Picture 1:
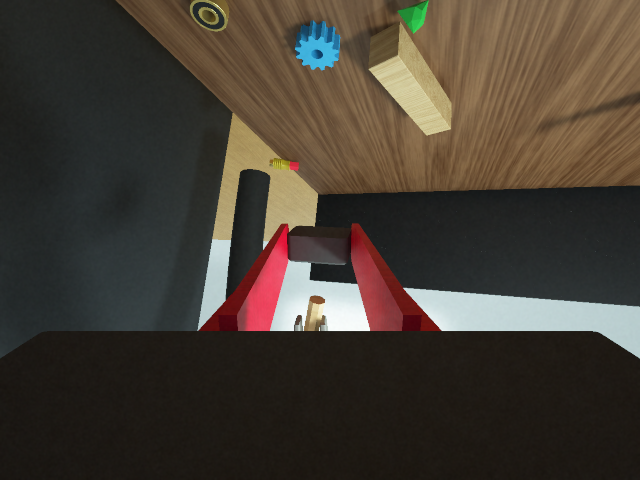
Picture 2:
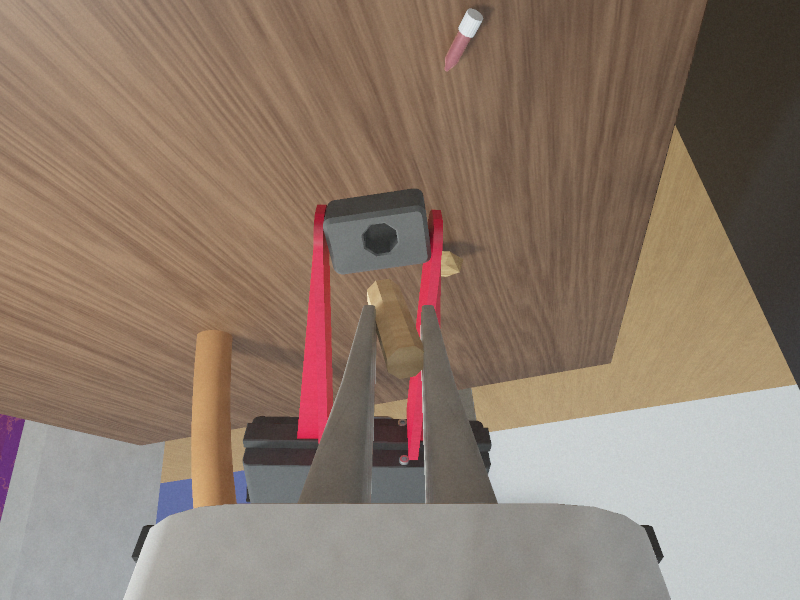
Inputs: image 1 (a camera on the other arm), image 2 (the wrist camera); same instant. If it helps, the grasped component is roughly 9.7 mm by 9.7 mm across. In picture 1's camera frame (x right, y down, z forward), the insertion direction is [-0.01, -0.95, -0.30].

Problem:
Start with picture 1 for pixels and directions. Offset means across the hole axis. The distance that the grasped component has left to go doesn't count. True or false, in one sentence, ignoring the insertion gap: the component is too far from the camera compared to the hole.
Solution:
False, it is not too far from the camera.
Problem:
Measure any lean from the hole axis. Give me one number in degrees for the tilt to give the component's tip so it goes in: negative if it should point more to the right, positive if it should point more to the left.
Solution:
+10°
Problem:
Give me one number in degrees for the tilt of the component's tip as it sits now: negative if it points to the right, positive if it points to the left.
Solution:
-10°
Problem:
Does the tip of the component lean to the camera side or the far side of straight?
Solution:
It leans to the camera side, by 3°.
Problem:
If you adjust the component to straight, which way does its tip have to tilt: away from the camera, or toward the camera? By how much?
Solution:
Away from the camera, 3 degrees
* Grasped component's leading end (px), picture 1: (317, 299)
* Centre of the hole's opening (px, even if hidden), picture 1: (318, 256)
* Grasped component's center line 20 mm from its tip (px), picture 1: (312, 326)
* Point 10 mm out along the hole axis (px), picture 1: (318, 271)
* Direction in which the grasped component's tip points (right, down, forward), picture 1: [0.17, -0.92, -0.34]
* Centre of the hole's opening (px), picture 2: (380, 239)
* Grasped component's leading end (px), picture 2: (383, 293)
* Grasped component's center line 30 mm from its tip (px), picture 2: (404, 355)
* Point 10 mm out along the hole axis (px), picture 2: (380, 254)
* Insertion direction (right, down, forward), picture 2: [-0.02, -0.57, 0.82]
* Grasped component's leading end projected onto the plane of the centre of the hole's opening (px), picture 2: (383, 249)
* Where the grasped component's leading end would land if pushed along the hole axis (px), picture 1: (316, 258)
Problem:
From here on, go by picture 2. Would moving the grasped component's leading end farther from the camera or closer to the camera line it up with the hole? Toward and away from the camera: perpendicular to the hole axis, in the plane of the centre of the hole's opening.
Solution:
Closer
